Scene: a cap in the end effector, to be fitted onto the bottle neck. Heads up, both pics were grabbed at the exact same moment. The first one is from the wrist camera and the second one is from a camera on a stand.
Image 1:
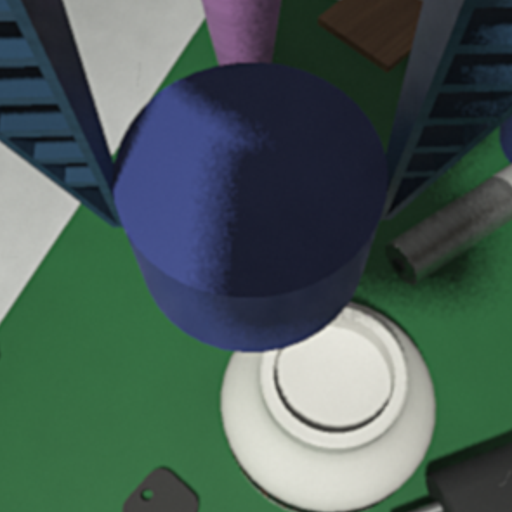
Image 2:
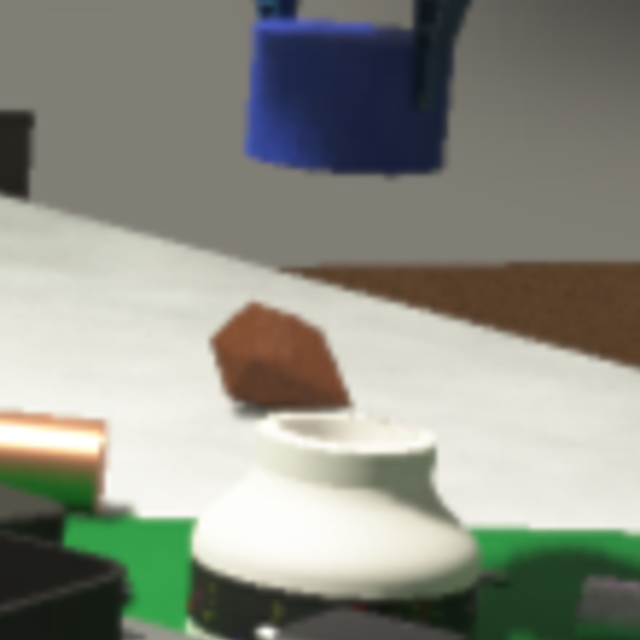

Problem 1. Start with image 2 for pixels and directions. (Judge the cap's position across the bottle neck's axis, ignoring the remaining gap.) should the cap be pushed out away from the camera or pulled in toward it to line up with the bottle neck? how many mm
pulled in toward the camera, 22 mm
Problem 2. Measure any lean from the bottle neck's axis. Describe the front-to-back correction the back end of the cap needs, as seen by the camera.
Leaning away from the camera
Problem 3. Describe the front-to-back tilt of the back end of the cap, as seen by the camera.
Leaning toward the camera
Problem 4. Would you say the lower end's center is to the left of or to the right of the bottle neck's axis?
Left
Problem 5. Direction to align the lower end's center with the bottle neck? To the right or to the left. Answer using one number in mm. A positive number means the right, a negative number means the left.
7
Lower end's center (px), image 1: x=252, y=246
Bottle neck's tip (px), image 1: x=334, y=372
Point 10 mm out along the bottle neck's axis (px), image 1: x=336, y=361
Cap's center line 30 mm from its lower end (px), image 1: x=250, y=170
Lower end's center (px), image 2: x=344, y=160
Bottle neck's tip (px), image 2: x=348, y=430
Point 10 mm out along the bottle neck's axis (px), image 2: x=352, y=388
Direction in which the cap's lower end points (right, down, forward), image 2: [-0.07, 0.96, 0.26]
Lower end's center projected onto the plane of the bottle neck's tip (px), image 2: x=320, y=410
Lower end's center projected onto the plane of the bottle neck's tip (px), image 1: x=259, y=341
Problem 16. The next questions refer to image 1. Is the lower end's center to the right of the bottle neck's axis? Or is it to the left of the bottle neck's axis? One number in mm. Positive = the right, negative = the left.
-22
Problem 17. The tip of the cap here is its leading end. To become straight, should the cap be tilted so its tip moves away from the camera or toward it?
It should be tilted so its tip moves toward the camera.
